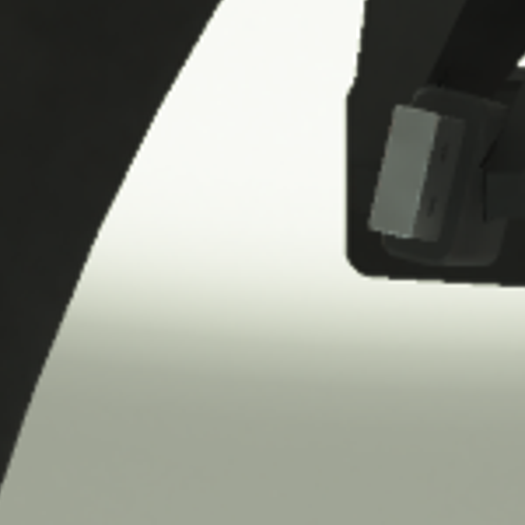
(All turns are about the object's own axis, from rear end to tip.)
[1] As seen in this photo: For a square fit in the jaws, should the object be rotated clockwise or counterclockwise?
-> counterclockwise
